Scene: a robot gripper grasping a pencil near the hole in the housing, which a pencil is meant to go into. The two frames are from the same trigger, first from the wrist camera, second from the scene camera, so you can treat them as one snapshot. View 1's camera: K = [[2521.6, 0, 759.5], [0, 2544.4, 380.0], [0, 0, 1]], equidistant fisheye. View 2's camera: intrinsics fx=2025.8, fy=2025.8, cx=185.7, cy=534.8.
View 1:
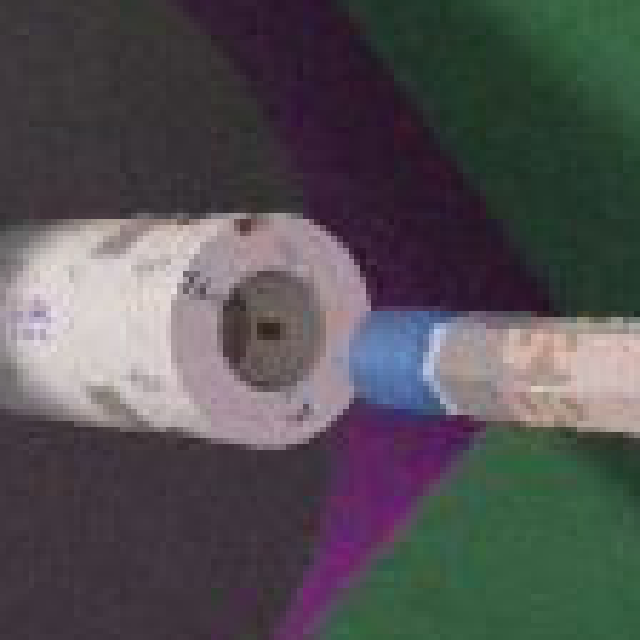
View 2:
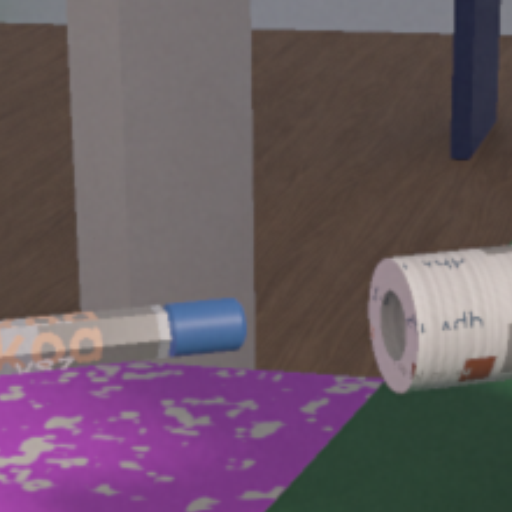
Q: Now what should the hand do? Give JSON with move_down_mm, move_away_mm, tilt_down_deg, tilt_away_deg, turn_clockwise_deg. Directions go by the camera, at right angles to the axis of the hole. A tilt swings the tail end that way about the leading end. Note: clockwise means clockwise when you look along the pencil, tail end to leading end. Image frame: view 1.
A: {"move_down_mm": -2.0, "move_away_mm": 3.8, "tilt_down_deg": 0, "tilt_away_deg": 0, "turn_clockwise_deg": 0}
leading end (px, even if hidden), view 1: x=384, y=357
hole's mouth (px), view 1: x=272, y=330
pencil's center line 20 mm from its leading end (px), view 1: x=501, y=366
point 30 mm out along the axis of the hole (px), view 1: x=424, y=337
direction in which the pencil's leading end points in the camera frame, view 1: [-0.63, -0.05, 0.77]
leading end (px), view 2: x=240, y=323
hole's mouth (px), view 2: x=393, y=325
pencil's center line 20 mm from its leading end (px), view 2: x=129, y=334
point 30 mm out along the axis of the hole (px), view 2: x=234, y=344
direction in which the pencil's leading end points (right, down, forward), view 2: [0.96, -0.12, 0.25]
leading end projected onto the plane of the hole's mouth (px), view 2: x=396, y=305
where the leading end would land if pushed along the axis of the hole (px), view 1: x=239, y=348
